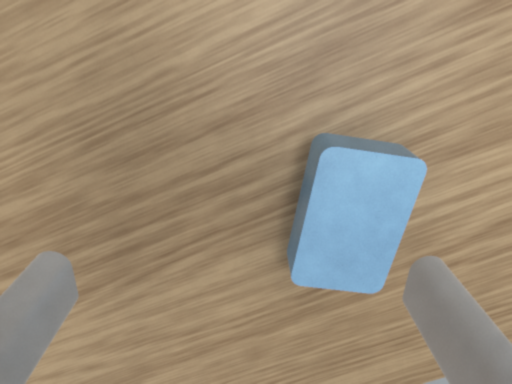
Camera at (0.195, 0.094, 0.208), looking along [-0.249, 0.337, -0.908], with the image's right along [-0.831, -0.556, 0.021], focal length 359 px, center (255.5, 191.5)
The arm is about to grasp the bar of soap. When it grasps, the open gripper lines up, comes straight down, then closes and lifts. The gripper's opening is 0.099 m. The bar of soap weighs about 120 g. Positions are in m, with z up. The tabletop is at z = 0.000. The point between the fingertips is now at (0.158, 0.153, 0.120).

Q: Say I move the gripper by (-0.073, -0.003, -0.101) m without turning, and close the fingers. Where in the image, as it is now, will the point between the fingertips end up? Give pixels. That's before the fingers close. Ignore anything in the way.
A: (348, 221)

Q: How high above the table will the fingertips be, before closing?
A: 0.019 m

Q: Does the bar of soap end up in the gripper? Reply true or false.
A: true

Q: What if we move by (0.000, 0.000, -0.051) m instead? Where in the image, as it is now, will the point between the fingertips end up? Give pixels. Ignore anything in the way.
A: (244, 203)
